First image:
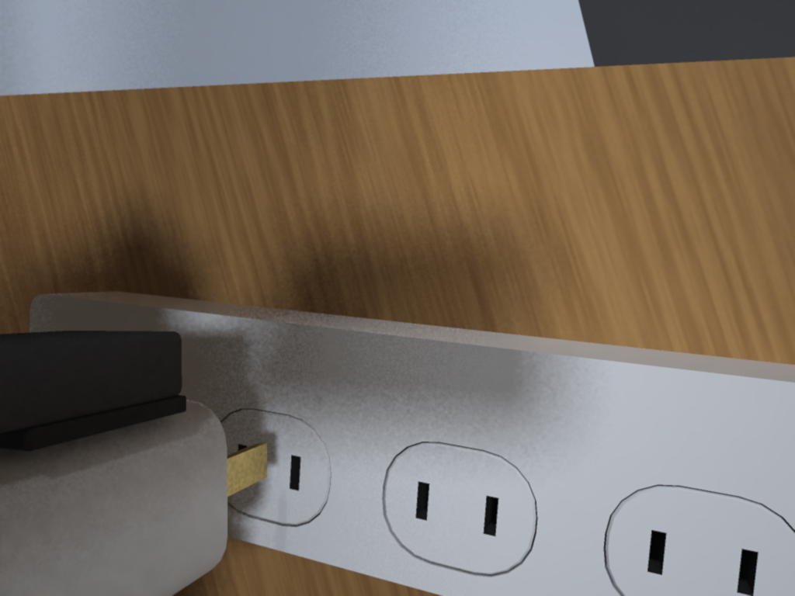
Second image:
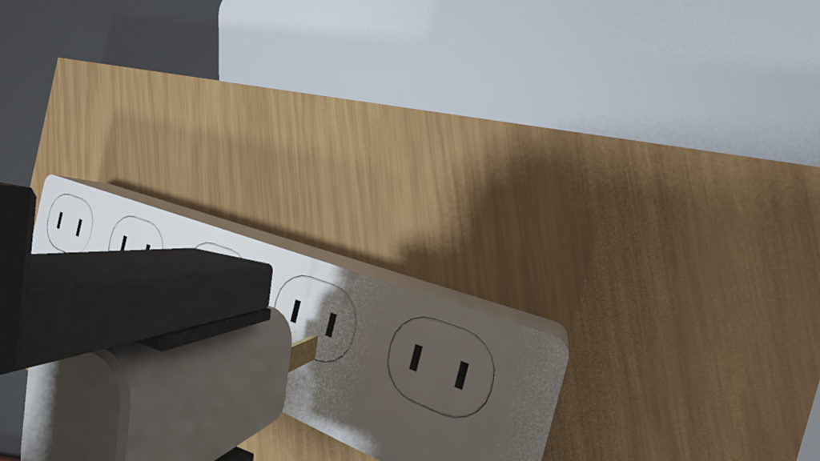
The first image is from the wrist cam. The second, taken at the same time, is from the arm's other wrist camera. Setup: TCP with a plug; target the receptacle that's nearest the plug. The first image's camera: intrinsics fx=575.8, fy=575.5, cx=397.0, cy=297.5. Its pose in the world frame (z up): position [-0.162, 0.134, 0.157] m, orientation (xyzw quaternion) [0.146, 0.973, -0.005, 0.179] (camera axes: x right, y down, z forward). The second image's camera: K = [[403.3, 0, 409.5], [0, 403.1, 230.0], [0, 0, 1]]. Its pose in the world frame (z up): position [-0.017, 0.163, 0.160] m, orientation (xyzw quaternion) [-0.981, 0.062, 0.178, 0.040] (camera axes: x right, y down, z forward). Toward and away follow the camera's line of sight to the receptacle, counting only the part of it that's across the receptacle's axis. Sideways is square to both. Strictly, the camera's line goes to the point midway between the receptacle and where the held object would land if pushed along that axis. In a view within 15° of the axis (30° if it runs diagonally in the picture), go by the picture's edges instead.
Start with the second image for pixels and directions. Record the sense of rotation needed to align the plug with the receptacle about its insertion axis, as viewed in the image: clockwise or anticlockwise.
clockwise

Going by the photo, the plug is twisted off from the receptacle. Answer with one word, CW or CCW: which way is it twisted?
CCW
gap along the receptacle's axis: 8.7 mm
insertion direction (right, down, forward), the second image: [0.35, 0.06, 0.93]
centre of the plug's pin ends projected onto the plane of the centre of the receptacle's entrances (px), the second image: [313, 335]
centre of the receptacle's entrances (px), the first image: [267, 466]
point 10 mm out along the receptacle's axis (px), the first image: [238, 483]
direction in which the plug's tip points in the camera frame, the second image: [0.36, 0.01, 0.93]
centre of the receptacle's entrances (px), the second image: [312, 318]
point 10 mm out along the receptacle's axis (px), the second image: [291, 323]
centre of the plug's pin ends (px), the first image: [236, 456]
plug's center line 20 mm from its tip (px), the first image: [157, 488]
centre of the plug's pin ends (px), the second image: [295, 340]
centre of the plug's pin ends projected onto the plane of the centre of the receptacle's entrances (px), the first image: [262, 443]

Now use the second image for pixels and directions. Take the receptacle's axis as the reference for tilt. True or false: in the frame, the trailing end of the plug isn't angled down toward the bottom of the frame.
False

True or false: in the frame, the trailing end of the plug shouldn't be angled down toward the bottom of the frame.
True

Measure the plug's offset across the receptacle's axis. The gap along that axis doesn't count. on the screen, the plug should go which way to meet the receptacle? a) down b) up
b
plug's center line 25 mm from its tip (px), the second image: [222, 370]

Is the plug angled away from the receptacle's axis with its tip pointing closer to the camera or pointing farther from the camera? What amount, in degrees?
1 deg closer
